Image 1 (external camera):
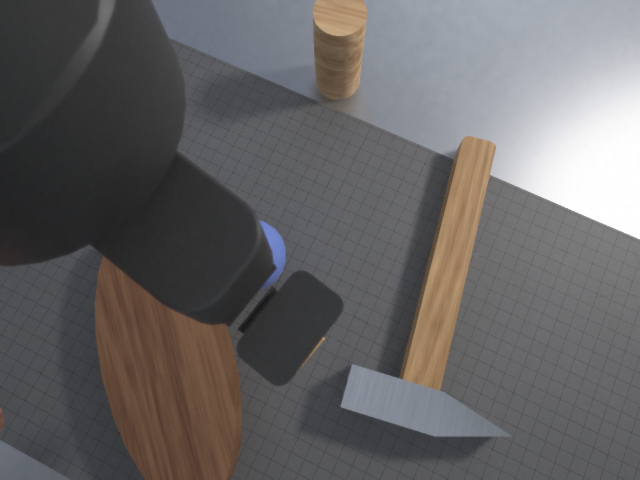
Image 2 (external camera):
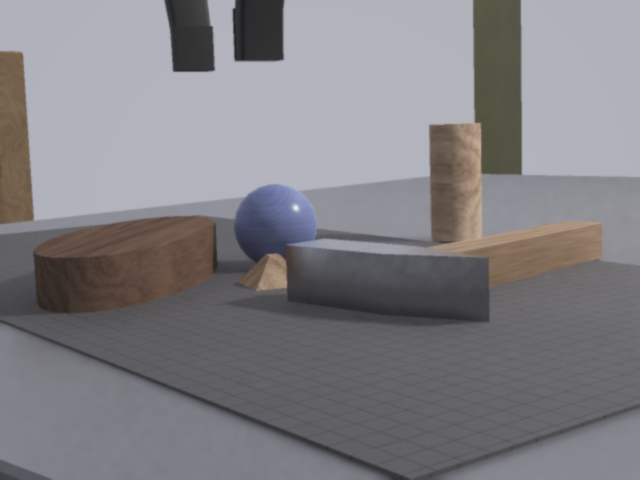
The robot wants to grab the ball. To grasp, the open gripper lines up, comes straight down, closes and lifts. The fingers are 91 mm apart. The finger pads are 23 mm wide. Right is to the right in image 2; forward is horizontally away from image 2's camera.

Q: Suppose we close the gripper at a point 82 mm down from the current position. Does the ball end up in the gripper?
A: No
